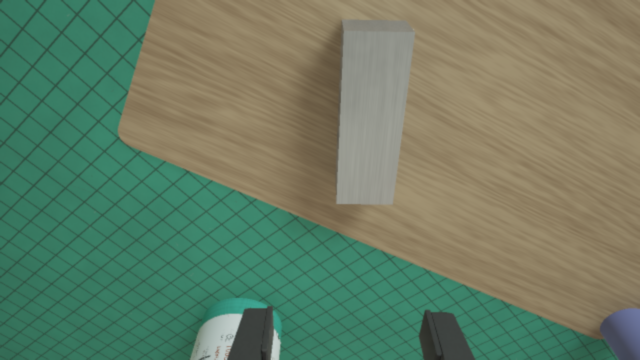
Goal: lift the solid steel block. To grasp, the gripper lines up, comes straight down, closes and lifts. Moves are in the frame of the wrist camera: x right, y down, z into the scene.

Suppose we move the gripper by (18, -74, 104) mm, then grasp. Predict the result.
It's held firmly, and lifts cleanly.
